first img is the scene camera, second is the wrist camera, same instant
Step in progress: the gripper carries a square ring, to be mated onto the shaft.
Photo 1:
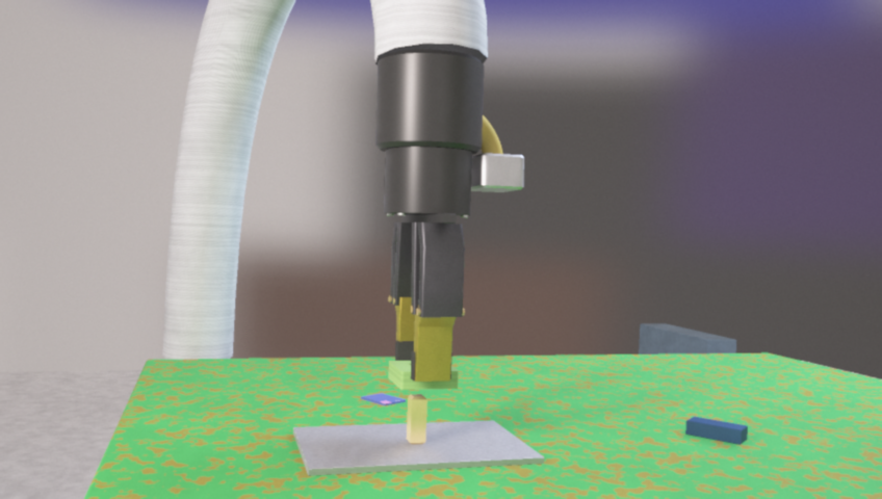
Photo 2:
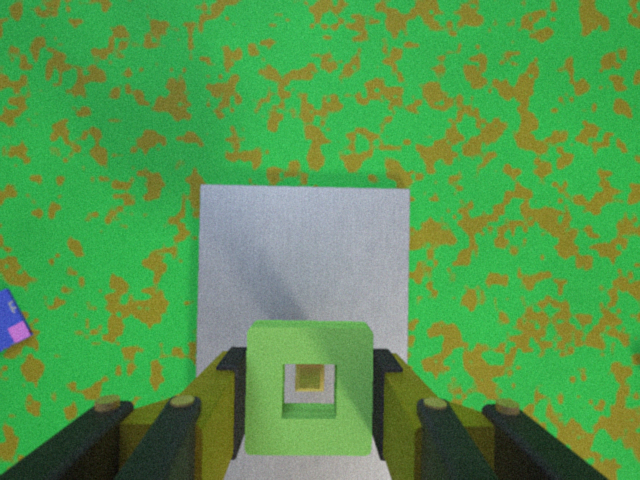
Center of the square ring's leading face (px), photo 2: (309, 378)
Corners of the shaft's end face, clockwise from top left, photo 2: (299, 367), (320, 368), (319, 388), (299, 388)
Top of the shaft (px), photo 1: (417, 395)
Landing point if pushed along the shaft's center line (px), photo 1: (421, 395)
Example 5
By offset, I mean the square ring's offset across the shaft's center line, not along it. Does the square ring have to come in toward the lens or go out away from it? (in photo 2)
out
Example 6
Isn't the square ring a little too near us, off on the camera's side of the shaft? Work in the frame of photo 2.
Yes
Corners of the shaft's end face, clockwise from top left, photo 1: (411, 394), (421, 394), (424, 396), (413, 396)
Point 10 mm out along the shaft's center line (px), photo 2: (309, 388)
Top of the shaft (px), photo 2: (309, 378)
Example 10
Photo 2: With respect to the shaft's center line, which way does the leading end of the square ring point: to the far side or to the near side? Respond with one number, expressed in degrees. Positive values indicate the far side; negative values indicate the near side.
0
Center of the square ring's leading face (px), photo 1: (422, 383)
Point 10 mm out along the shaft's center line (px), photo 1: (418, 380)
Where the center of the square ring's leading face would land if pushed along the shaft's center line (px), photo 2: (309, 370)
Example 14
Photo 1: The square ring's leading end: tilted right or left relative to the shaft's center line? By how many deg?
0 deg
